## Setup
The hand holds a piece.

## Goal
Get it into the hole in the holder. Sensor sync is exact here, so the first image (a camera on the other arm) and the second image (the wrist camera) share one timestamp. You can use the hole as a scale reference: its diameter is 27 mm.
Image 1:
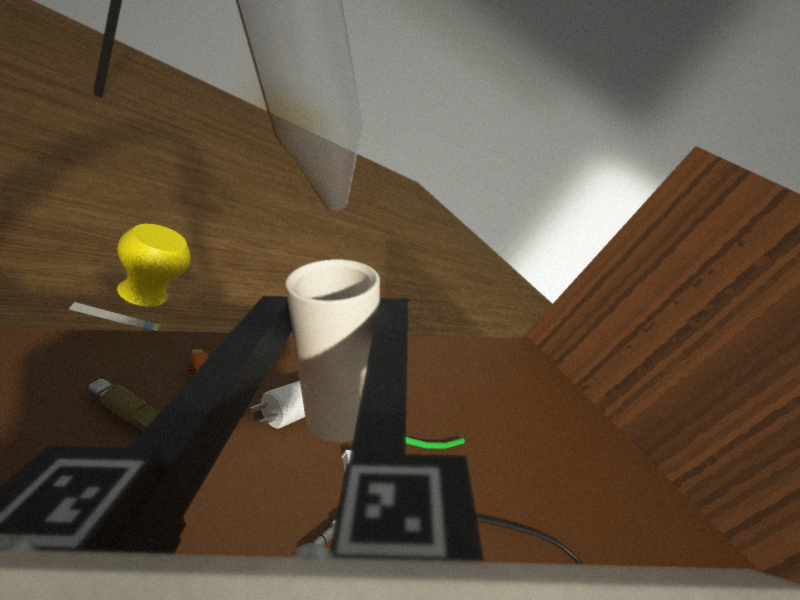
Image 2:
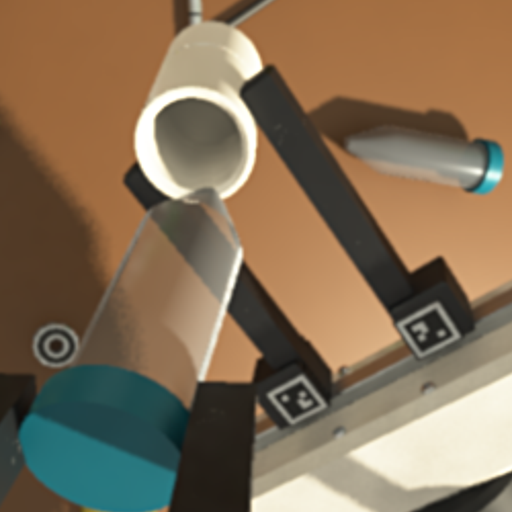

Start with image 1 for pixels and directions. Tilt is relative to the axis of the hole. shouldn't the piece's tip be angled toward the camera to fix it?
no
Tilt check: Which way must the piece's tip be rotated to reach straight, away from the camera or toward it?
The tip must be rotated 2° away from the camera.
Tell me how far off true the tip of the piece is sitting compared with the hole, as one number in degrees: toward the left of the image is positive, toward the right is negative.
-9°
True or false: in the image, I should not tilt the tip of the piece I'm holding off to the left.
False
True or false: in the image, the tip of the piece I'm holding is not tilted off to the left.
True
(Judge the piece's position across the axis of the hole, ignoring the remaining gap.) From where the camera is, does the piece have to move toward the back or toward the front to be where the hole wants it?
back
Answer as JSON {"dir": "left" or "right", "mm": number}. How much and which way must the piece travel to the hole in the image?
{"dir": "left", "mm": 3}
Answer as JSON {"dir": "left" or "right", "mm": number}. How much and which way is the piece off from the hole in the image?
{"dir": "right", "mm": 3}
